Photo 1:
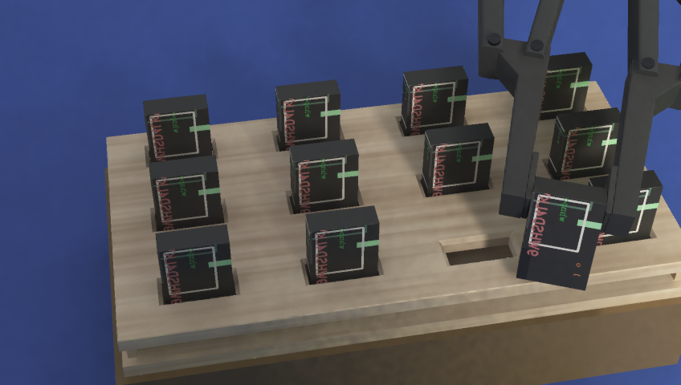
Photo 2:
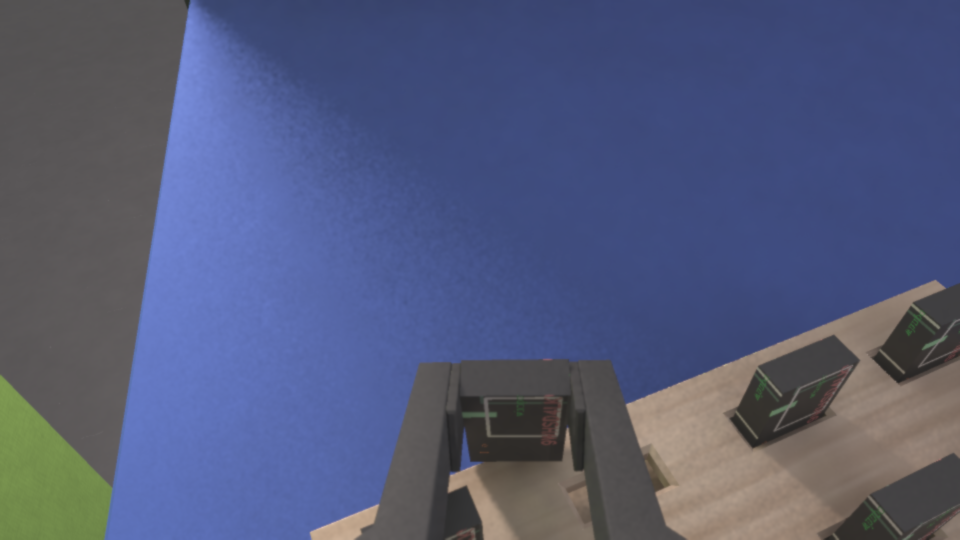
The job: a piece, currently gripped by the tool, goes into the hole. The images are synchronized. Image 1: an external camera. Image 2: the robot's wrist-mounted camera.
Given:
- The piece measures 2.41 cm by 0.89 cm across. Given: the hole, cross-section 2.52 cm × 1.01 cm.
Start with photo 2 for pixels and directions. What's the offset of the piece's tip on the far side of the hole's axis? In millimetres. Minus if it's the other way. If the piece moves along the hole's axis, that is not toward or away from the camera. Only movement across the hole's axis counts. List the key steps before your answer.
Photo 2: leading end at [515, 445], hole at [618, 484]
Photo 1: leading end at [551, 276], hole at [480, 248]
Let g be the gap along the axis, d the offset away from photo 2's camera, and s the offset to the right in photo 2
s ≈ -27.6 mm
In photo 2 it looks 0.3 mm out along the axis: 0.45 g + 0.88 d + 0.15 s = 0.3
In photo 1 it looks -6.3 mm out along the axis: 0.7 g - 0.7 d + 0.18 s = -6.3
Solving: g = 2.1 mm, d = 4.0 mm
=> 4.0
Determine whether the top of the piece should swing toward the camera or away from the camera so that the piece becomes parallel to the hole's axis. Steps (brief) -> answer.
If it were straight, the piece would be seen about 28° from end-on
It's seen about 22° from end-on
Its top leans 28 - 22 = 6° toward the camera, so its leading end points away from the camera
=> away
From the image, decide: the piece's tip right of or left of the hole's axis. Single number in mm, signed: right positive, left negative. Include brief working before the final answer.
Leading end at [515, 445], hole at [618, 484]
Gap along the axis ≈ 2.1 mm
Pushed straight in, it lands at [515, 449]
Its miss has a component of 107.1 px left
Scale that way ≈ 3.88 px/mm
Offset = 107.1 / 3.88 = 27.6 mm
=> -27.6
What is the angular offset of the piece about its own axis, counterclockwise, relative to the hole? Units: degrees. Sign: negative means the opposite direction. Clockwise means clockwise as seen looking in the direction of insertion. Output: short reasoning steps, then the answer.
Across its leading end, its midline runs from [470, 445] to [561, 445]
Matched to the hole, that would run from [473, 463] to [556, 427]
So it's rolled about 24° clockwise
=> -24
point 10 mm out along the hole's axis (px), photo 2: [623, 466]
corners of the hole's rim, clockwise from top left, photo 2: [565, 485], [649, 449], [671, 483], [584, 521]
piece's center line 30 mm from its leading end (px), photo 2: [515, 394]
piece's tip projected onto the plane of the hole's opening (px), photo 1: [550, 280]
